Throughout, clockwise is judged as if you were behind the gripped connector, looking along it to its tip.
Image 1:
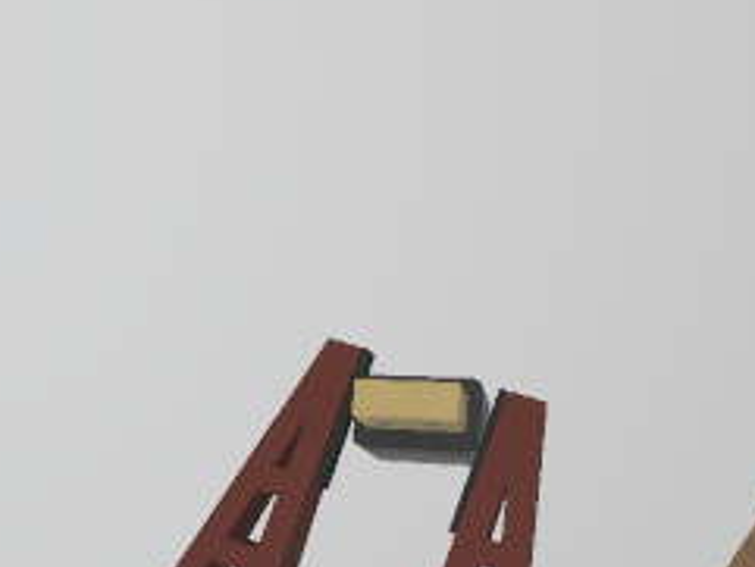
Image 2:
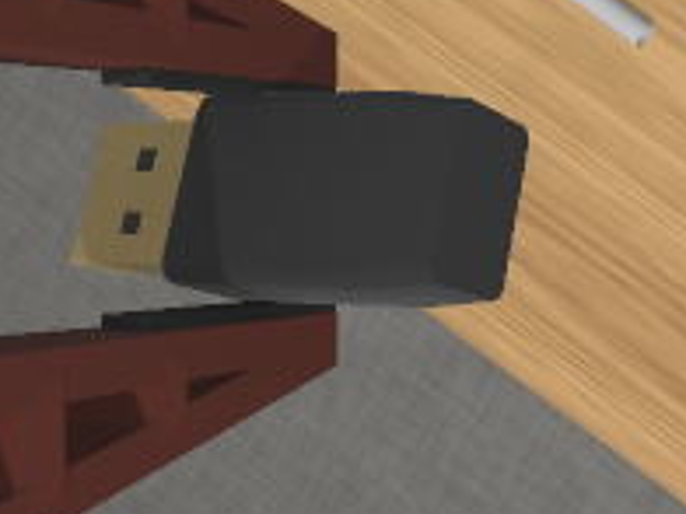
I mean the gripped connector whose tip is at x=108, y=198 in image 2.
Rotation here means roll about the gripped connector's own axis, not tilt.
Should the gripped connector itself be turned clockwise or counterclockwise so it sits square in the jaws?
counterclockwise
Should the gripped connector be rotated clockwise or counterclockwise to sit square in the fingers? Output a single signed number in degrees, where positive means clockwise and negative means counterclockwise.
-15
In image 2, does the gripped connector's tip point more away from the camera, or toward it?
away
